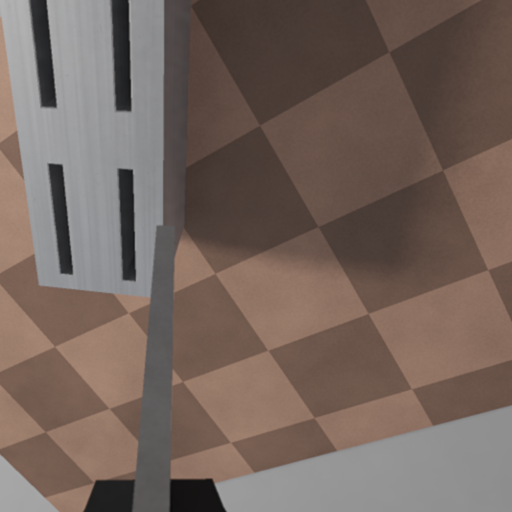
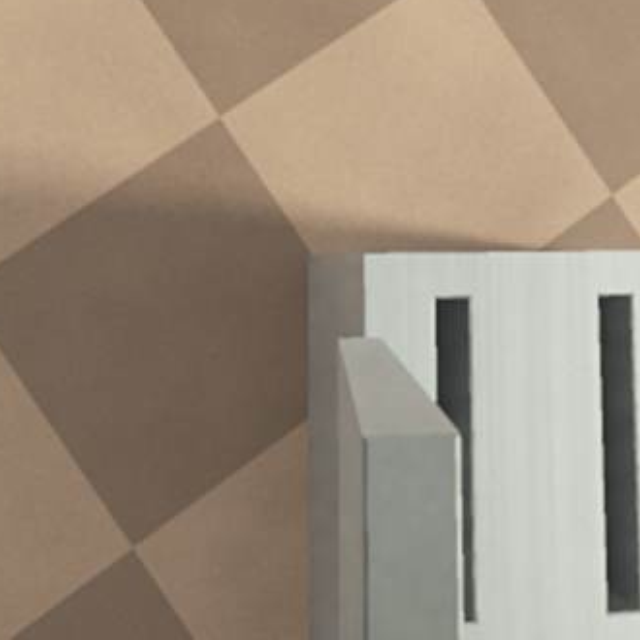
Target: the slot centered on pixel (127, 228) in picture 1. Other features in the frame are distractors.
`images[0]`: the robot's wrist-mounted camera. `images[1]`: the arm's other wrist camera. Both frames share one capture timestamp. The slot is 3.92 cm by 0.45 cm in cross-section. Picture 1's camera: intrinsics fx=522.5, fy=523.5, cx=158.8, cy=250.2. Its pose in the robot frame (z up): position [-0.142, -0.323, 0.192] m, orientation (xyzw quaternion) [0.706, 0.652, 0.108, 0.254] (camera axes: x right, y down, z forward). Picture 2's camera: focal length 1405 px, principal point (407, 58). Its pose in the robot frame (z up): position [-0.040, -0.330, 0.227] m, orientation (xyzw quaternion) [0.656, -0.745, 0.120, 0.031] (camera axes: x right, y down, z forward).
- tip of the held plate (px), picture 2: (361, 543)
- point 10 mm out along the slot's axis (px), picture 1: (119, 244)
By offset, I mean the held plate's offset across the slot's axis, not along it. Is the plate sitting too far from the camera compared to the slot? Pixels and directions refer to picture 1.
No
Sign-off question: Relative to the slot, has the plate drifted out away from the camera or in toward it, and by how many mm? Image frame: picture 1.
In toward the camera, 8.2 mm
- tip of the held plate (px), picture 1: (165, 295)
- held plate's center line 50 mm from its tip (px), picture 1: (157, 475)
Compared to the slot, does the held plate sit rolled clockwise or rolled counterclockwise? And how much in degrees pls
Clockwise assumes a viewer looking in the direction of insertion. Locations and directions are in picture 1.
0°
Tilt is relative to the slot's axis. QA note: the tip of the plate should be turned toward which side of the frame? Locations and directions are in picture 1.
Right
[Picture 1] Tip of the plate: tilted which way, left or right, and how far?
8° to the left
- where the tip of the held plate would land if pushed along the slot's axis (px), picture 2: (309, 484)
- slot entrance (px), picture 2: (454, 458)
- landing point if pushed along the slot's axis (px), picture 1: (185, 226)
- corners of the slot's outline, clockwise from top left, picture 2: (434, 298), (469, 297), (475, 622), (438, 624)
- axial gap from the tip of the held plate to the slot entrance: 0.0362 m
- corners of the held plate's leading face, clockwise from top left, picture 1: (156, 224), (175, 225), (172, 355), (157, 355)
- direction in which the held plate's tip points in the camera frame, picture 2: [-0.06, 0.14, 0.99]
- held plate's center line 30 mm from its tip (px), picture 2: (372, 622)
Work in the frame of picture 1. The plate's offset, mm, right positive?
16.3 mm
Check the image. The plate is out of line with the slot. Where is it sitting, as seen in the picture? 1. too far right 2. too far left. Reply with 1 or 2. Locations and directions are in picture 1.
1
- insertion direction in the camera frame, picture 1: [0.18, -0.50, 0.85]
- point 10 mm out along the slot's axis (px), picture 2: (474, 470)
